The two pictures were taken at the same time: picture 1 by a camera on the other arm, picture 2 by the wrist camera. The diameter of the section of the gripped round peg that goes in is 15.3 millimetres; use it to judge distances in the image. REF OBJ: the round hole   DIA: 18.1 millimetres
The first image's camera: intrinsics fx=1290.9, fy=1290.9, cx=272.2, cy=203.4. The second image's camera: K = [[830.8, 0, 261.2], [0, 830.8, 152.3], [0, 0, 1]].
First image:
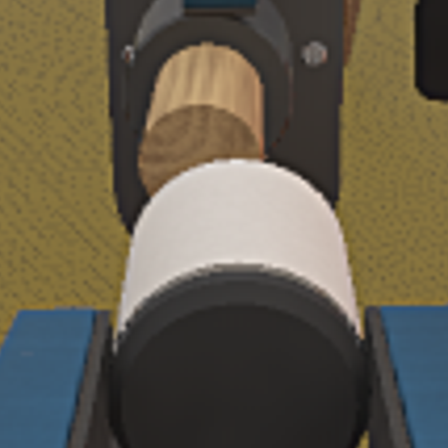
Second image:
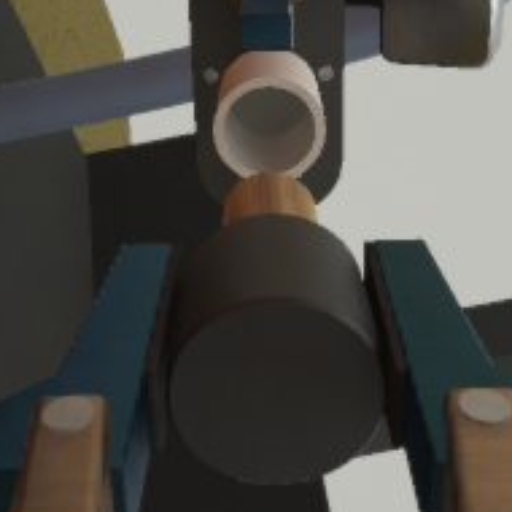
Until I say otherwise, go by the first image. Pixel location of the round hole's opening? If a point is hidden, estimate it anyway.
[238, 260]

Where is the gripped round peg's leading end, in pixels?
[200, 163]

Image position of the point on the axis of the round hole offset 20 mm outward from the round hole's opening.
[237, 188]

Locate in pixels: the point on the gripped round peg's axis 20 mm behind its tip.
[206, 111]

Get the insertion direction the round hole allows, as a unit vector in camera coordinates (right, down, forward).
[0.03, 0.38, -0.93]

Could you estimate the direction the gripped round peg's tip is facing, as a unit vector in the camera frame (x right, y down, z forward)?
[0.01, 0.39, -0.92]

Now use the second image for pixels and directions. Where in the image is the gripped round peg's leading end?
[269, 215]

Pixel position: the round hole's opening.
[269, 131]

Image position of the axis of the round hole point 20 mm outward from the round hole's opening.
[270, 169]

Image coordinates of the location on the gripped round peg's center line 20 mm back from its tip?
[271, 272]

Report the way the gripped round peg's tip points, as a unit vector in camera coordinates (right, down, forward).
[-0.01, -0.33, 0.94]

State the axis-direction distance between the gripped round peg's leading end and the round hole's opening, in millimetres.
29.2 mm

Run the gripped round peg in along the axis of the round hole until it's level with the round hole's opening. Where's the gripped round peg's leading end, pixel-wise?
[268, 152]

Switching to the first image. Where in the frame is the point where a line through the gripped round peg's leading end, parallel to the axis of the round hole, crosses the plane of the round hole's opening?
[194, 262]

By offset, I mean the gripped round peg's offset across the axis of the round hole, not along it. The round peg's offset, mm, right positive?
-4.5 mm

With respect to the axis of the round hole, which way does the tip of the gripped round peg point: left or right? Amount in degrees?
Left, 1 degree

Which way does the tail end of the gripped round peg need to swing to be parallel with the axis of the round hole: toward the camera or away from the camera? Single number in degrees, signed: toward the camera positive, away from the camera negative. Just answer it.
-1

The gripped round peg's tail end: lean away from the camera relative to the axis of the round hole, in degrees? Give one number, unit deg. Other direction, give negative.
-1
